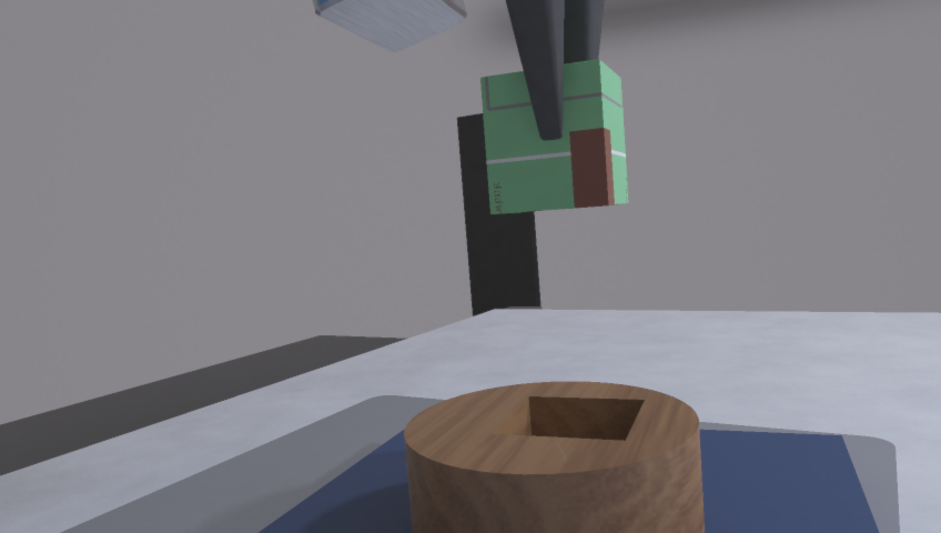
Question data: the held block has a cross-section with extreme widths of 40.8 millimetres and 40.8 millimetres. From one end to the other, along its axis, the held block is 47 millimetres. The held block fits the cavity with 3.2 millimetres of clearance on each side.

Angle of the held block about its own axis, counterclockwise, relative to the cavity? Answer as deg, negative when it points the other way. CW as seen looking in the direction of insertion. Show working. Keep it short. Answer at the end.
Across its bottom, its midline runs from (509, 212) to (619, 204)
Matched to the cavity, that would run from (509, 212) to (619, 204)
So it's rolled about 0°
Answer: 0
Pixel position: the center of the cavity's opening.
(571, 415)
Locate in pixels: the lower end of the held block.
(562, 208)
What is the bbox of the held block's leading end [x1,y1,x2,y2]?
[490, 203, 628, 214]
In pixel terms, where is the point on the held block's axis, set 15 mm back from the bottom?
(559, 167)
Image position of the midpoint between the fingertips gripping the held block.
(567, 143)
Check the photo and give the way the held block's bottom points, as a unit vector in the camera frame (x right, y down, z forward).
[0.08, 0.99, 0.08]
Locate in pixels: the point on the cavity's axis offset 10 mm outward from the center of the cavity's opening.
(569, 389)
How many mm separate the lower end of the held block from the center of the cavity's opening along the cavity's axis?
76.6 mm
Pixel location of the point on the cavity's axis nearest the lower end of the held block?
(557, 209)
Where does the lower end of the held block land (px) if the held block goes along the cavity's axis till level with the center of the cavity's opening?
(576, 415)
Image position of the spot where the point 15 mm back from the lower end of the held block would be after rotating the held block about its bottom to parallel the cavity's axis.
(559, 167)
